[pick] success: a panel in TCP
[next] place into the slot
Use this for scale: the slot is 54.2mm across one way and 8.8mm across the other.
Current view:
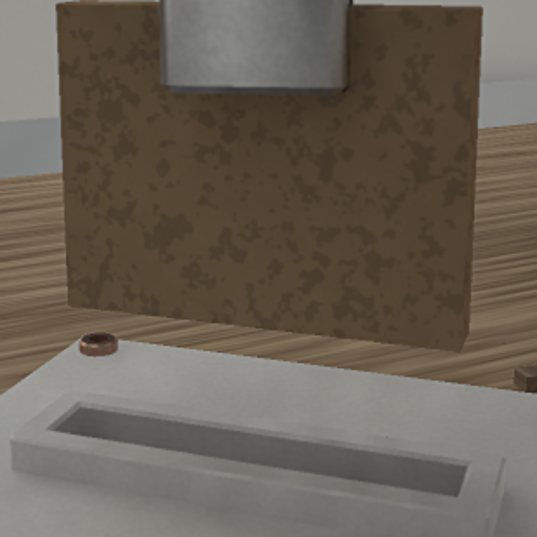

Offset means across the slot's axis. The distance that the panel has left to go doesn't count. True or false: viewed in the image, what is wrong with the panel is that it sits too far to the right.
True
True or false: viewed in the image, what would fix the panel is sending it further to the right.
False
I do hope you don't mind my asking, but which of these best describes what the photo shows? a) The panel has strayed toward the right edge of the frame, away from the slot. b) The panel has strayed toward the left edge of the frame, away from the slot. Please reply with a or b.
a
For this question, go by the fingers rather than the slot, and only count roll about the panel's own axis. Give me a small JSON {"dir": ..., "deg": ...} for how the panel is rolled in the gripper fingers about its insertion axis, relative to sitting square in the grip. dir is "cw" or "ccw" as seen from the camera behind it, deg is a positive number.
{"dir": "cw", "deg": 12}
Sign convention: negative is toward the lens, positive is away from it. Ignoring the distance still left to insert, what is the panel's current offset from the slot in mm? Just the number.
4
